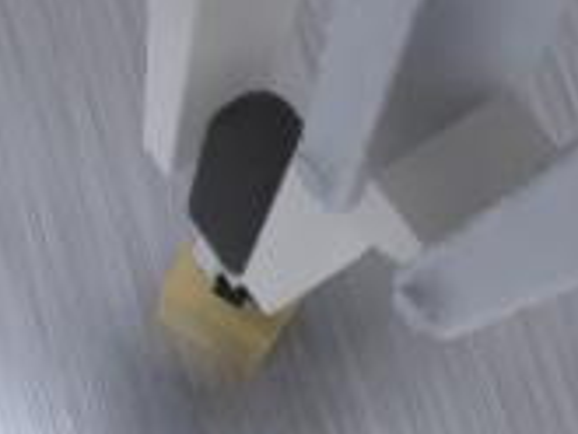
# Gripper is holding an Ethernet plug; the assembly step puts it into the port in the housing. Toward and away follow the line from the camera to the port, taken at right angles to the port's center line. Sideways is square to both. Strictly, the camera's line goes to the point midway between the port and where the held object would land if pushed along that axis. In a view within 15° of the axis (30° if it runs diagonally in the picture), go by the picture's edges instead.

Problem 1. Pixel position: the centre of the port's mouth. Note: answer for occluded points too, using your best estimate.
(244, 272)
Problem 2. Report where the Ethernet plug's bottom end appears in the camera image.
(230, 248)
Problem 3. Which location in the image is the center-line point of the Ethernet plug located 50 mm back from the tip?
(275, 142)
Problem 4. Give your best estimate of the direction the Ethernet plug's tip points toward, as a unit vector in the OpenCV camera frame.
[0.00, 0.19, 0.98]
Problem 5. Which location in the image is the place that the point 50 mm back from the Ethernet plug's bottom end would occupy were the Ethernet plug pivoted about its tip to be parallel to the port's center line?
(275, 127)
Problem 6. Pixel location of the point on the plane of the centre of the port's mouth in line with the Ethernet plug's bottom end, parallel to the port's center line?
(228, 251)
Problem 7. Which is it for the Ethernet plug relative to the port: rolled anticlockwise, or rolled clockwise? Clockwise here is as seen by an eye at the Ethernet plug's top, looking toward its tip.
Clockwise
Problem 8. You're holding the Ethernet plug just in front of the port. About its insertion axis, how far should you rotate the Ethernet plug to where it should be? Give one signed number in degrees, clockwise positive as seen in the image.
-24°
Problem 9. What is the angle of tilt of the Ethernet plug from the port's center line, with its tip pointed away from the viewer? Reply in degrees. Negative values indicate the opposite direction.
2
